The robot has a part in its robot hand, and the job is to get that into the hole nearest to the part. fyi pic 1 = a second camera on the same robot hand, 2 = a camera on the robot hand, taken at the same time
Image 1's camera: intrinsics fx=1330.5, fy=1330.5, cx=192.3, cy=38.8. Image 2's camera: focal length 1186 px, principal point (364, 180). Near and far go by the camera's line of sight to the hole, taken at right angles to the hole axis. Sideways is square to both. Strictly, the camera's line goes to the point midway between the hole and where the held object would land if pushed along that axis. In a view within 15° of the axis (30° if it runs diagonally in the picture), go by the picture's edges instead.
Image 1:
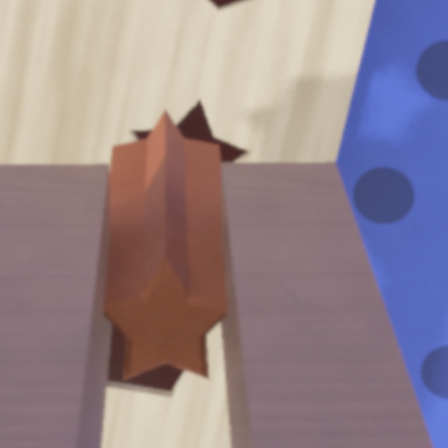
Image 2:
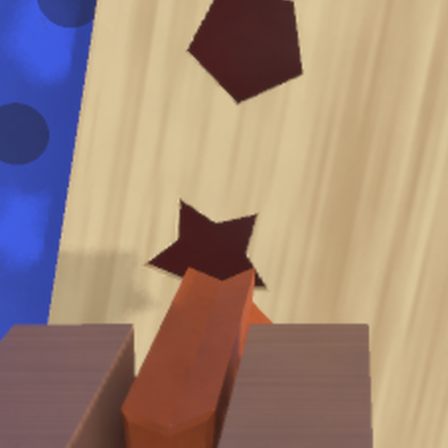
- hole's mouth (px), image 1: (187, 160)
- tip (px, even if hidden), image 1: (165, 160)
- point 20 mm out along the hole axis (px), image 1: (190, 220)
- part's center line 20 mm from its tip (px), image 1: (165, 224)
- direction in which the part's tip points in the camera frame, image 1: [-0.02, -0.27, 0.96]
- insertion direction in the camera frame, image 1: [-0.02, -0.27, 0.96]
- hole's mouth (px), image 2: (208, 258)
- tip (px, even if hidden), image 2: (223, 309)
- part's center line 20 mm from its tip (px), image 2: (203, 369)
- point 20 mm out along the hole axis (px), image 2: (188, 306)
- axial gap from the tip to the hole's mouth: 10 mm
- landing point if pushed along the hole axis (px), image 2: (231, 285)
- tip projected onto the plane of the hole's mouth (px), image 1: (165, 134)
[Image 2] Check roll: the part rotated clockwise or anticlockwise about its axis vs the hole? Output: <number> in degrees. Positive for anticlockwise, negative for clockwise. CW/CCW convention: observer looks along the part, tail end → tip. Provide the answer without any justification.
11
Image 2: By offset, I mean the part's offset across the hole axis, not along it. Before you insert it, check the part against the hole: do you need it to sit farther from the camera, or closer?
Closer
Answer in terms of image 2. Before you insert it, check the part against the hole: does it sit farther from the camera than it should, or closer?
Farther
